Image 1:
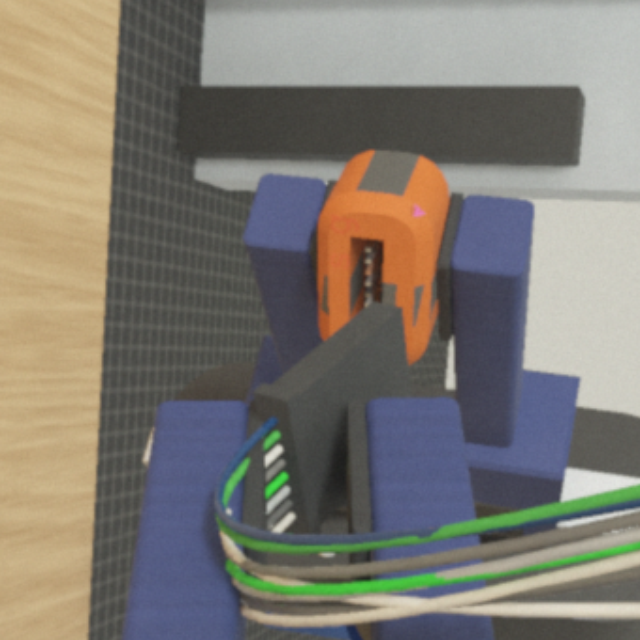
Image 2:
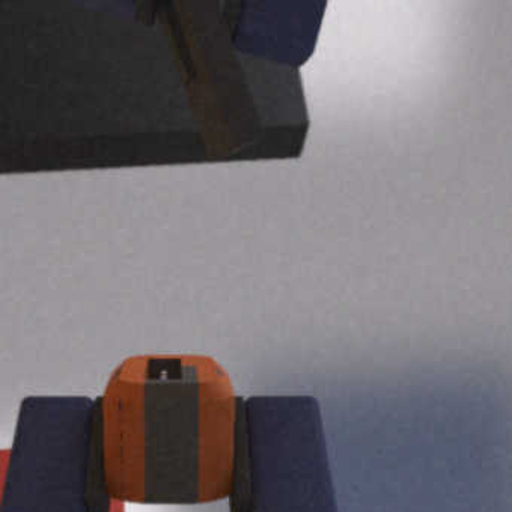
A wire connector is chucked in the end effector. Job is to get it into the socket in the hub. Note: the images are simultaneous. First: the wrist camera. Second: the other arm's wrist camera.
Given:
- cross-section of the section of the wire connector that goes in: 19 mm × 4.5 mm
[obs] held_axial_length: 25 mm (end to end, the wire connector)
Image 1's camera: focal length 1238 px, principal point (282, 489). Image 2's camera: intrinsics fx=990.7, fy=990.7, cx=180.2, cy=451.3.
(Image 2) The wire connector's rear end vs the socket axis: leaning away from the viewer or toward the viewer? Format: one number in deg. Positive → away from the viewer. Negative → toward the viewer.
0
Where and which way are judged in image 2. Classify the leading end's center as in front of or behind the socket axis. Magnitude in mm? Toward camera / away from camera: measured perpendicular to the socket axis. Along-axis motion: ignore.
9.3 mm behind
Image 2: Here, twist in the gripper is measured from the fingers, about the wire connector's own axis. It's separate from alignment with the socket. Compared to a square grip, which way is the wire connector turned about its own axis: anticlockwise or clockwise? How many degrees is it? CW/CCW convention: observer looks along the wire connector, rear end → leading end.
9 degrees anticlockwise
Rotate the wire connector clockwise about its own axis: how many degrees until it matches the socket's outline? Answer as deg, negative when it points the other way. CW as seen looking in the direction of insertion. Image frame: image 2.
9
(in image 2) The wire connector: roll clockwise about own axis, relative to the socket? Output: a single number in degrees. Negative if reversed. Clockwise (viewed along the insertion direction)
-9
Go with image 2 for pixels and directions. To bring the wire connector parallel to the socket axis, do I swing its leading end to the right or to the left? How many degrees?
21 degrees left
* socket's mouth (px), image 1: (365, 294)
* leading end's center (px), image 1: (395, 367)
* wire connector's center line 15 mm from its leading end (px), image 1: (330, 426)
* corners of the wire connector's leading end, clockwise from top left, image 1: (373, 300), (403, 306), (416, 431), (388, 424)
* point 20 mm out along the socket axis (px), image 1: (335, 367)
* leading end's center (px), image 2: (236, 150)
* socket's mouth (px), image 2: (163, 368)
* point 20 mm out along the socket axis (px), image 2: (162, 226)
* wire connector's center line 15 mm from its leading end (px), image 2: (200, 47)
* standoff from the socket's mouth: 30.7 mm
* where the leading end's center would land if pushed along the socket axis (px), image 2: (233, 359)
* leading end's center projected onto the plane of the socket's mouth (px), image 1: (437, 250)
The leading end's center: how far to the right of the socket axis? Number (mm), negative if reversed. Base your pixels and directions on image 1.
7.7
